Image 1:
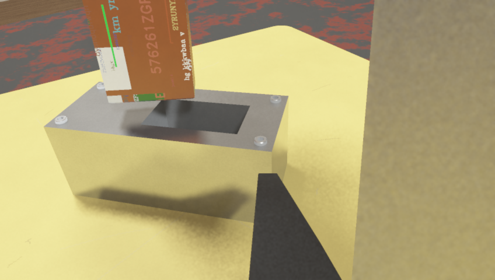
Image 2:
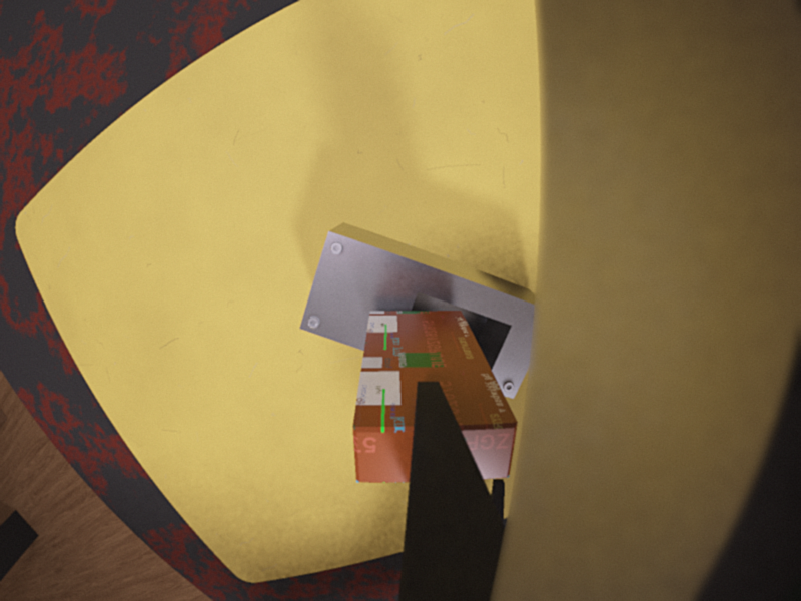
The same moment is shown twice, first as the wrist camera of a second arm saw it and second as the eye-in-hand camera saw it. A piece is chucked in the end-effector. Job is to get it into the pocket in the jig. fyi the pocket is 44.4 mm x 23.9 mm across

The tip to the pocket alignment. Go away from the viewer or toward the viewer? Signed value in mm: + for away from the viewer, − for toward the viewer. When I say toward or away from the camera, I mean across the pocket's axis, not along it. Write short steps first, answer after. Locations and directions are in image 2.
Image 2: tip at (415, 329), pocket at (455, 333)
Image 1: tip at (154, 93), pocket at (196, 114)
Let g be the gap along the axis, d the offset away from image 2's camera, and s the offset to the right in image 2
s ≈ -16.4 mm
In image 2 it looks -6.8 mm out along the axis: 0.36 g + 0.93 d + 0.11 s = -6.8
In image 1 it looks 12.2 mm out along the axis: 0.86 g - 0.51 d + 0.06 s = 12.2
Solving: g = 9.9 mm, d = -9.2 mm
So: 9.2

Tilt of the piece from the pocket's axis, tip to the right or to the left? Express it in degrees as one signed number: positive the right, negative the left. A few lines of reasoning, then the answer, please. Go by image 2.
Tip at (415, 329)
30 mm back along its center line: (420, 358)
If it were straight, that would be at (416, 357)
The difference has a component of 3.0 px to the right
At about 2.91 px/mm, that's 3.0 / 2.91 = 1.0 mm
Its tail end leans asin(1.0 / 30) = 2° that way, so its tip points to the left
So: -2

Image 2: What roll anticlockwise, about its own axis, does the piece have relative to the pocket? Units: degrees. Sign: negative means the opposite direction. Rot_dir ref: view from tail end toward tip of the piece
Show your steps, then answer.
Across its tip, its midline runs from (372, 329) to (457, 328)
Matched to the pocket, that would run from (375, 315) to (454, 341)
So it's rolled about 19° anticlockwise
So: 19

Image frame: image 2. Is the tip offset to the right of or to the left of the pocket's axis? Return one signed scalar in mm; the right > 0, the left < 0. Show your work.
Tip at (415, 329), pocket at (455, 333)
Gap along the axis ≈ 10.0 mm
Pushed straight in, it lands at (415, 321)
Its miss has a component of 37.8 px to the left
Scale that way ≈ 2.3 px/mm
Offset = 37.8 / 2.3 = 16.4 mm
So: -16.4

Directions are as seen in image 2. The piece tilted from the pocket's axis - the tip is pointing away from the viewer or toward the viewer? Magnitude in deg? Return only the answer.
1° toward
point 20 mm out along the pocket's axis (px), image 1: (191, 74)
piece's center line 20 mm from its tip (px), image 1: (146, 50)
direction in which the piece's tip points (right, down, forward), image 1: [0.01, 0.81, 0.58]
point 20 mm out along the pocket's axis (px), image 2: (461, 351)
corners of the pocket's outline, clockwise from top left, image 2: (417, 292), (511, 325), (490, 371), (398, 341)
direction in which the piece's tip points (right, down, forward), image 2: [-0.02, -0.29, 0.96]
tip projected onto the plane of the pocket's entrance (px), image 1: (158, 112)

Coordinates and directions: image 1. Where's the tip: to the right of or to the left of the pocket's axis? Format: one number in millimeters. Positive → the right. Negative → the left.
-17.0

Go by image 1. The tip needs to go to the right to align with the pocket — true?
yes
